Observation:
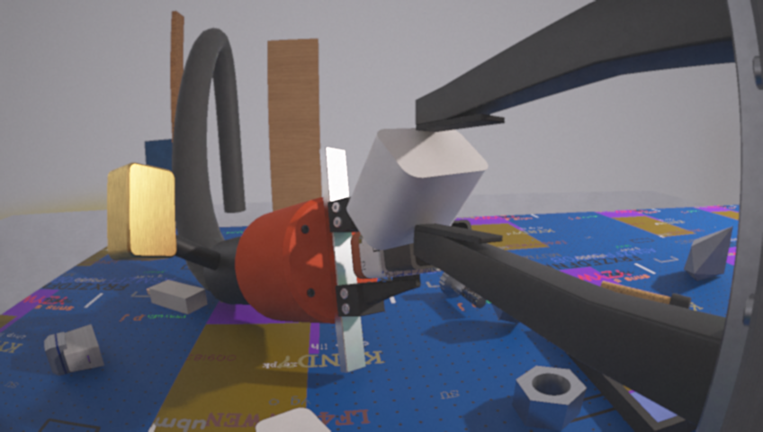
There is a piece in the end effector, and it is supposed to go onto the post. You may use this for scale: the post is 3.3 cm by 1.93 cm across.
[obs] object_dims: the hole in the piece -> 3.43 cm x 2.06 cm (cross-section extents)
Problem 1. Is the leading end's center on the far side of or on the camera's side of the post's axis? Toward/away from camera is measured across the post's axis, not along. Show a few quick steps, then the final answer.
Leading end at [398, 219], post at [443, 243]
Gap along the axis ≈ 7.9 mm
Pushed straight on, it lands at [388, 222]
Its miss has a component of 48.4 px towards the camera
Scale that way ≈ 2.08 px/mm
Offset = 48.4 / 2.08 = 23.3 mm
So: camera's side
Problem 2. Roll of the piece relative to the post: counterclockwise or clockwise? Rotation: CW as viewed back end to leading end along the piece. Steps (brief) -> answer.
Across its leading end, its midline runs from [383, 197] to [414, 242]
Matched to the post, that would run from [387, 197] to [410, 243]
So it's rolled about 10° counterclockwise
So: counterclockwise
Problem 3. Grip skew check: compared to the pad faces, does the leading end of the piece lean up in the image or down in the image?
down
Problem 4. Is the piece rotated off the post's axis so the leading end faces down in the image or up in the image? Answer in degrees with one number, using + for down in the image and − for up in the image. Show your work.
Leading end at [398, 219]
30 mm back along its center line: [430, 158]
If it were straight, that would be at [444, 205]
The difference has a component of 50.5 px up in the image
At about 3.07 px/mm, that's 50.5 / 3.07 = 16.4 mm
Its back end leans asin(16.4 / 30) = 33° that way, so its leading end points down in the image
So: +33
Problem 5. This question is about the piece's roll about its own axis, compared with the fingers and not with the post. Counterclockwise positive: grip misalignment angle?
+9°
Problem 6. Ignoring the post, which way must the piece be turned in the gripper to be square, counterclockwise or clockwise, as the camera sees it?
It must be turned clockwise in the gripper.
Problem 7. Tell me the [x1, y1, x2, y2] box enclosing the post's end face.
[407, 219, 475, 270]
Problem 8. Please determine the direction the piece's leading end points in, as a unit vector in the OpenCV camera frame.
[-0.33, 0.68, 0.65]
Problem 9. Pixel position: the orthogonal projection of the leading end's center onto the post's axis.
[454, 241]
